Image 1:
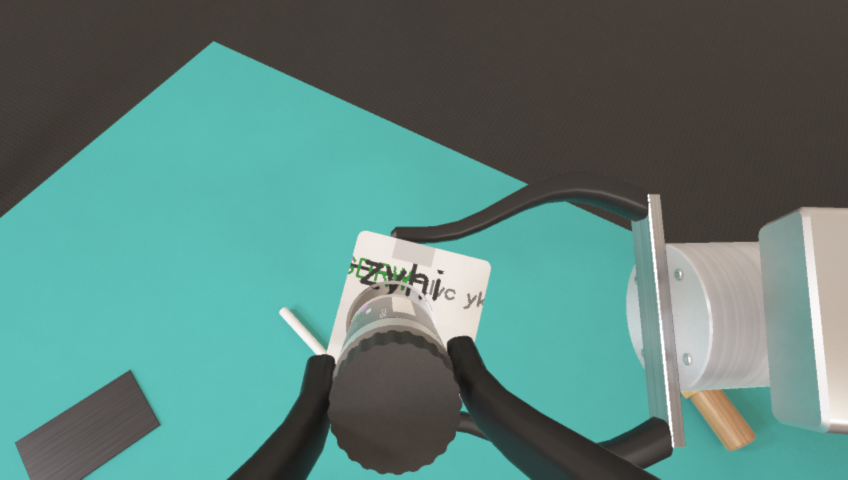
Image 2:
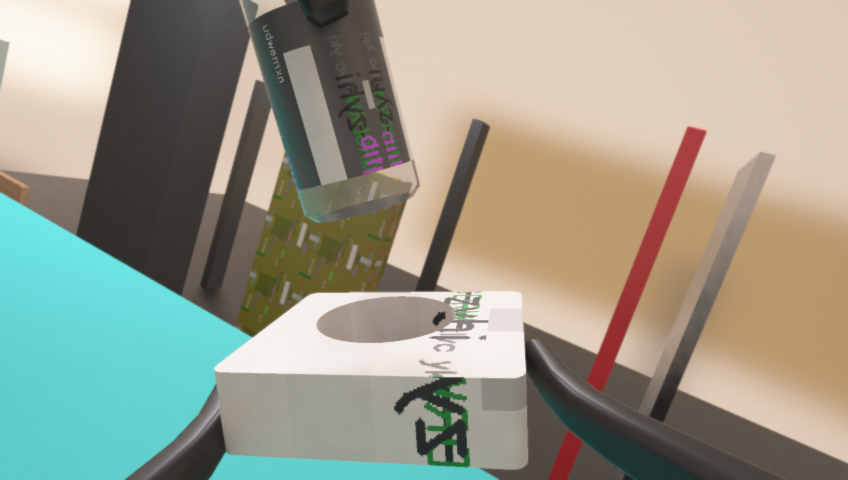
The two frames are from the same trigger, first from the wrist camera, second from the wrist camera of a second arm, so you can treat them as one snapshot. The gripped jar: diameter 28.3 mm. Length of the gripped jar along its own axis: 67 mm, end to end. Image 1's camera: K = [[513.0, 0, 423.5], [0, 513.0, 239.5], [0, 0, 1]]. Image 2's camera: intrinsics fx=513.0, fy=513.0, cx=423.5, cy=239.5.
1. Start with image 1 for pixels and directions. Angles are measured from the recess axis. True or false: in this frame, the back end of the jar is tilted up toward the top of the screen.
False
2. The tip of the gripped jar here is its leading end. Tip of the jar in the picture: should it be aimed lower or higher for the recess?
lower
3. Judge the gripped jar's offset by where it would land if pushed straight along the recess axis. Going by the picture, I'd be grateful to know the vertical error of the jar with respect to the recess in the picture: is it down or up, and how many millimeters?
Down, 3.1 mm
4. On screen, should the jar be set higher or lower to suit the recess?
higher
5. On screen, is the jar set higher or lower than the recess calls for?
lower
